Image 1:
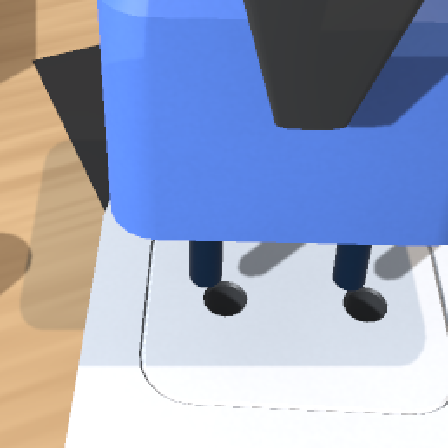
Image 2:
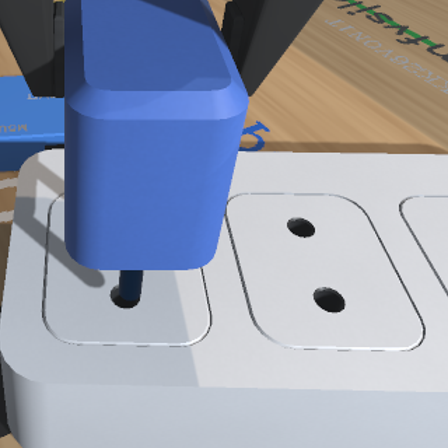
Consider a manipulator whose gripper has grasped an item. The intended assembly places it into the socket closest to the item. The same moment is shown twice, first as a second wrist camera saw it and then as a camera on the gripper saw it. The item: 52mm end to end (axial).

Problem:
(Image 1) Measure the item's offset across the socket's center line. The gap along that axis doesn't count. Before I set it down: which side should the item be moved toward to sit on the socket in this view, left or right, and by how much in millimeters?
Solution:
Right, 2.7 millimeters
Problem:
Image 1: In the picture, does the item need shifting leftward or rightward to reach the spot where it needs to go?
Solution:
It needs shifting rightward.
